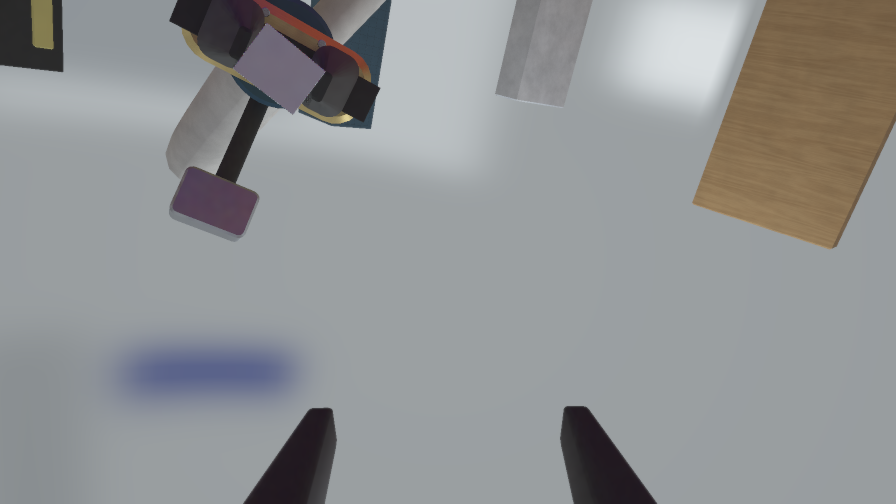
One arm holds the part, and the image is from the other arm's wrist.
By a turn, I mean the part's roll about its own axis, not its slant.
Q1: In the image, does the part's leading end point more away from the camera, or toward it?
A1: Toward
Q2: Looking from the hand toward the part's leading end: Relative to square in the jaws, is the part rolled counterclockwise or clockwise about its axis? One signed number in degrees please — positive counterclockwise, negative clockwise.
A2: +12
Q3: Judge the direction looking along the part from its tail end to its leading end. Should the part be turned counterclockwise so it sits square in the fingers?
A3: No
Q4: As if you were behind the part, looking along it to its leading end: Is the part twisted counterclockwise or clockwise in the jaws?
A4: Counterclockwise
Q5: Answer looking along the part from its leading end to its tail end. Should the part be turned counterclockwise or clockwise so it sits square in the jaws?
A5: Counterclockwise
